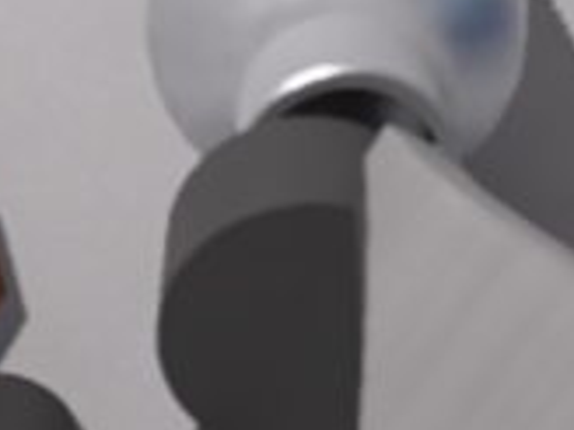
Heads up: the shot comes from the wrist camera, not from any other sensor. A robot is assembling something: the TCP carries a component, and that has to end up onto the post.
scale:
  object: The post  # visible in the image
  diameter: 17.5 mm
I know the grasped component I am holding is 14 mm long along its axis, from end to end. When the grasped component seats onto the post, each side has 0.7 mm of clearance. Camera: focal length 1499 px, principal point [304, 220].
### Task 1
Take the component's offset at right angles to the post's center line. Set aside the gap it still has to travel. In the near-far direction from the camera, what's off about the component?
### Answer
It's too far from the camera.

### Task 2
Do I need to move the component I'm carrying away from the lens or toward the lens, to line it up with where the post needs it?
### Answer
I need to move it toward the lens.

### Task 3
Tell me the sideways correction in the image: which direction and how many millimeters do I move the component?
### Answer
Right, 3.6 mm

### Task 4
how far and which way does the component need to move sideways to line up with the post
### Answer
3.6 mm right

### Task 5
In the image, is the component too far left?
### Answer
Yes
